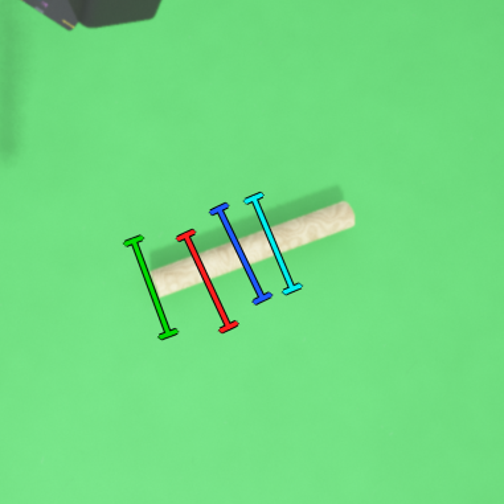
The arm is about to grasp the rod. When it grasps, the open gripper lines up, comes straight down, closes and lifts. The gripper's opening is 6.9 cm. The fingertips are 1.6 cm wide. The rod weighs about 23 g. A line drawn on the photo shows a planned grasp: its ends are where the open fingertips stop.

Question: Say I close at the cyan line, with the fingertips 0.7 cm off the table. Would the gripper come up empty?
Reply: No.
